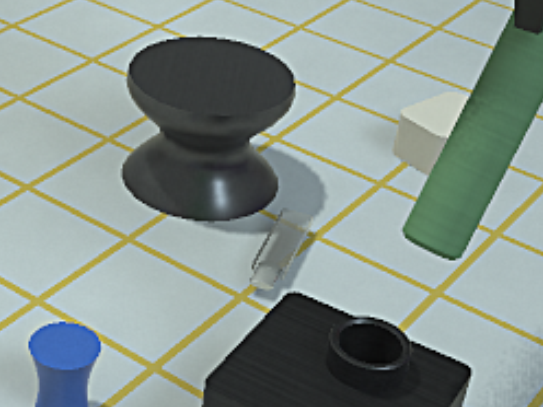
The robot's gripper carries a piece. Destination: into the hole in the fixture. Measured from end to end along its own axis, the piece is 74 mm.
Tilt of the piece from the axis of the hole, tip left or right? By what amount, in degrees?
left, 13°
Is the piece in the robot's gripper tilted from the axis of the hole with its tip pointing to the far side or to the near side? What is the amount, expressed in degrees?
near side, 27°
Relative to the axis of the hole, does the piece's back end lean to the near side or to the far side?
far side
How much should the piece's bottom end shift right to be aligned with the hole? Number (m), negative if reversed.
-0.0074
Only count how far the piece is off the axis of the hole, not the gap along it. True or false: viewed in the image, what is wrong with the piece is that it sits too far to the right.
True
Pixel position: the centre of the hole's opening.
(371, 341)
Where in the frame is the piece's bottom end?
(428, 248)
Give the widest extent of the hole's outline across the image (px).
66 px
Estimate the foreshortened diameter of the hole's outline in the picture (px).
40 px
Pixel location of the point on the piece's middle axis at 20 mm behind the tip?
(471, 164)
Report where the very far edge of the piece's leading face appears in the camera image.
(426, 243)
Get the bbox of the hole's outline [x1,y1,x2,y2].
[338, 320, 403, 362]
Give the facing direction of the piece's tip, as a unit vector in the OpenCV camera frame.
[-0.40, 0.89, 0.20]
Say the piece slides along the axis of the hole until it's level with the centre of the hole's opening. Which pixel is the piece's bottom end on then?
(404, 344)
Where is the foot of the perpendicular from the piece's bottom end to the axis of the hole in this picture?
(393, 244)
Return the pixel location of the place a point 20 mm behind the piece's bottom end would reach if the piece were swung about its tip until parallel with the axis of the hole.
(448, 169)
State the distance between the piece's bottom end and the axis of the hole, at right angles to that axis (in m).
0.0076 m
